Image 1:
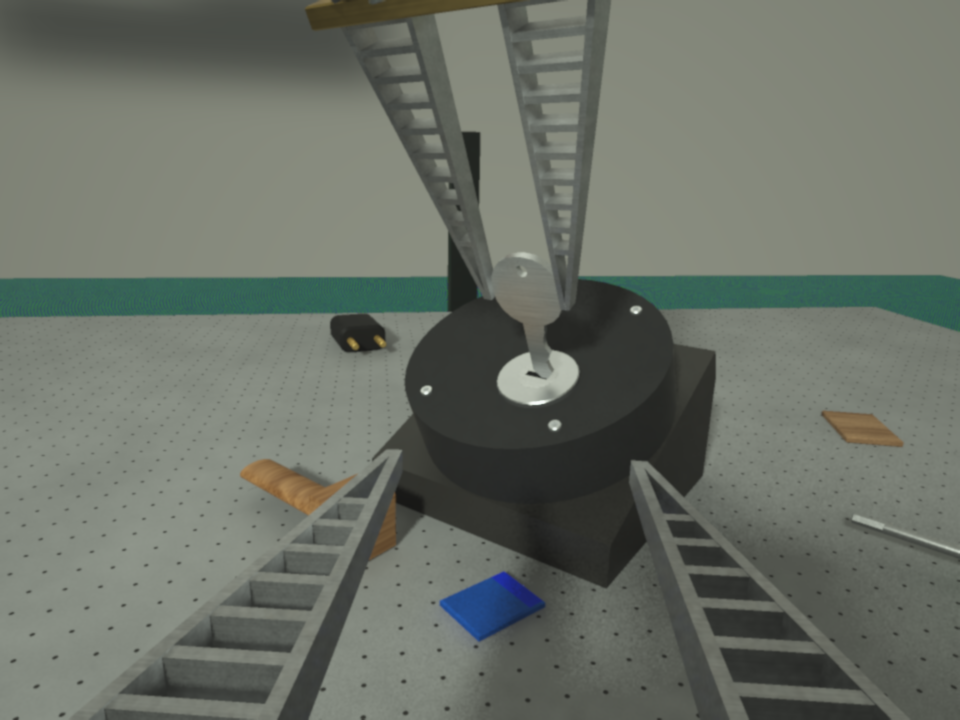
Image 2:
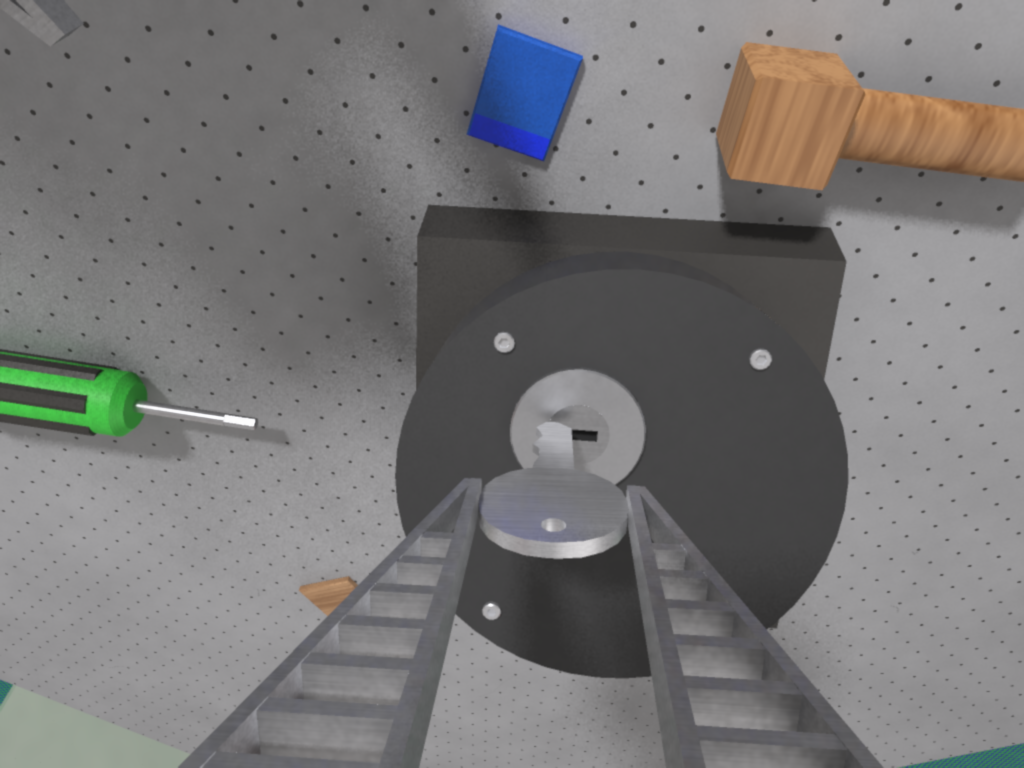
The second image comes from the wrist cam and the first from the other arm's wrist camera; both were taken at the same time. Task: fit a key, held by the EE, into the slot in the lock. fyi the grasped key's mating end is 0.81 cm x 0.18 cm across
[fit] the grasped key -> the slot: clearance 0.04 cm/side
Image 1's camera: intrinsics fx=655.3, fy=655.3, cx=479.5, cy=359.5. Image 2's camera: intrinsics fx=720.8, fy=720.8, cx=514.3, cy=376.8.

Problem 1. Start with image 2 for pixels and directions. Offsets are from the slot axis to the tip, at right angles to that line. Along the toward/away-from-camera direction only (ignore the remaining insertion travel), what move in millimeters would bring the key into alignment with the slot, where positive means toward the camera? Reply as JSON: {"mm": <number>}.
{"mm": -3}
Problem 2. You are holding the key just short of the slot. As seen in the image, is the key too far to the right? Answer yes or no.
No
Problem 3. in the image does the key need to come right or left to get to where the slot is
right
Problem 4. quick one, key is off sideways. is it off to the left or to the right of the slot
to the left
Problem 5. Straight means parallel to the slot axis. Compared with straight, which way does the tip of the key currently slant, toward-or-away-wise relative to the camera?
Toward the camera
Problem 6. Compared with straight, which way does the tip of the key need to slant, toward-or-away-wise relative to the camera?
Away from the camera
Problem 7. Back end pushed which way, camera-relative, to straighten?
Toward the camera.
